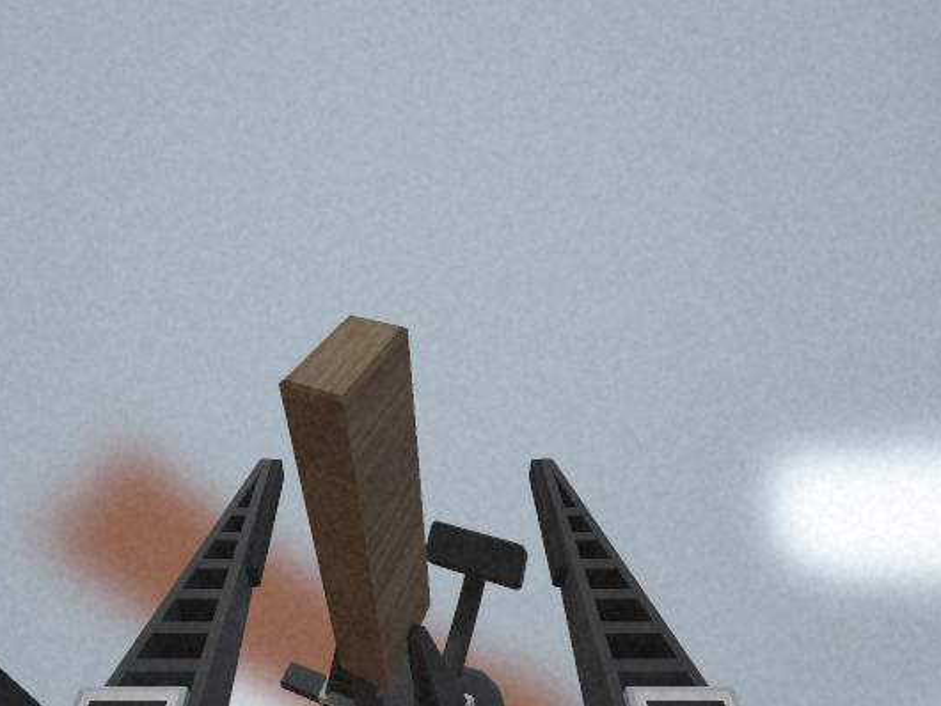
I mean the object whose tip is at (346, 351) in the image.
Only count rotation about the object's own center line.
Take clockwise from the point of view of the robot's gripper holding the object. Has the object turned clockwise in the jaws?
No
